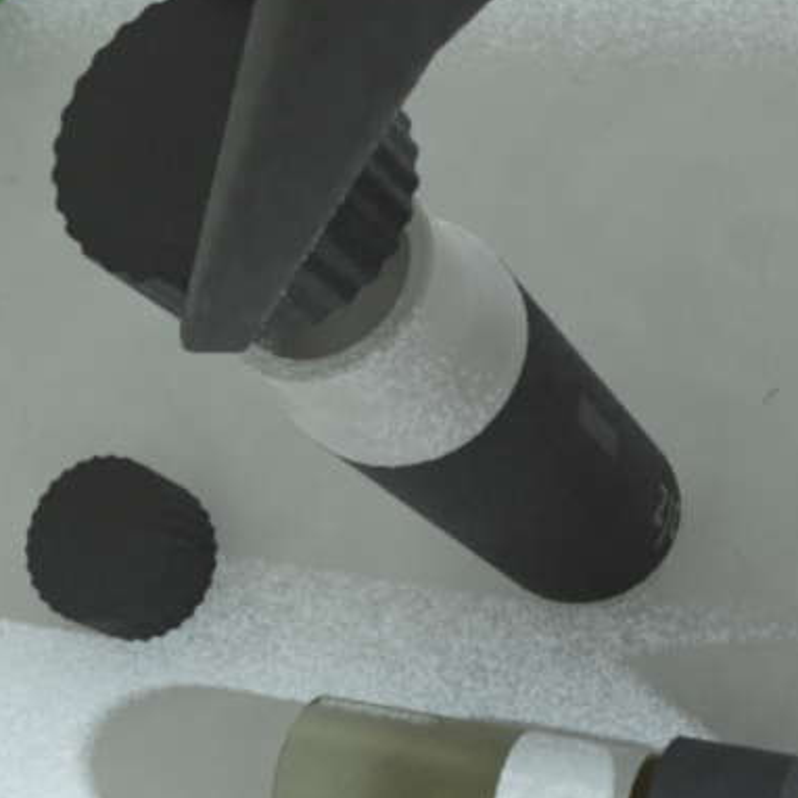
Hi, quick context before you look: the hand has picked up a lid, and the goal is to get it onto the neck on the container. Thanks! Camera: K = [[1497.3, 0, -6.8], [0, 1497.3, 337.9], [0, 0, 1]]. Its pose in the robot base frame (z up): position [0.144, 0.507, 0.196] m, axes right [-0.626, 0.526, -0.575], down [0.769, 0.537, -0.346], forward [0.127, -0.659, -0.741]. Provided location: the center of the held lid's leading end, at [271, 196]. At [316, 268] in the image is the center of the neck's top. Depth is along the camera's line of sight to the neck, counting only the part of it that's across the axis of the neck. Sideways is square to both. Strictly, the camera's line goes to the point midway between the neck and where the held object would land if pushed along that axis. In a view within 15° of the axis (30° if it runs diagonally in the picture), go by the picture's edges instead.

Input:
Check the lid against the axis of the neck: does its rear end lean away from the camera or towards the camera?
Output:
Towards
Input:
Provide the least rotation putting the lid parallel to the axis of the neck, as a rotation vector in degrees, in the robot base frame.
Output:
[1, -2, 0]
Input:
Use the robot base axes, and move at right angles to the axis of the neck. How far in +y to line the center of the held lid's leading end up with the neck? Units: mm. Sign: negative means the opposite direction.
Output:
0.9
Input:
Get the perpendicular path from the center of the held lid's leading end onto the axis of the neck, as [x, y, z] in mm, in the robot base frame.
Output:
[2.1, 0.9, 0.0]
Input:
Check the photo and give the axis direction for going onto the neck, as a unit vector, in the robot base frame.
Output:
[0.00, 0.00, -1.00]
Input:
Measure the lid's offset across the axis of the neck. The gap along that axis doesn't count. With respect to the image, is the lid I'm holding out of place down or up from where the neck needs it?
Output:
up
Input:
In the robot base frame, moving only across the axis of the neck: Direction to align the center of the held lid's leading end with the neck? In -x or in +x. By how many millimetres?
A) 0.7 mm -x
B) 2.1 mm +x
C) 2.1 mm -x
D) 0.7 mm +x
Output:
B
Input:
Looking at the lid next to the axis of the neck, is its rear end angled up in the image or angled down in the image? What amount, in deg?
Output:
Down, 1°
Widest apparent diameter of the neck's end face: 231 px
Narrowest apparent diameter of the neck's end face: 189 px
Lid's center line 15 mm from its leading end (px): [193, 128]
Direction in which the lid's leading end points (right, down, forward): [0.58, 0.31, 0.75]
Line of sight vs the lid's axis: 36°
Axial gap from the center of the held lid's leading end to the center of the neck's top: 12.0 mm
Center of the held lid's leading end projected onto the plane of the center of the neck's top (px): [324, 247]
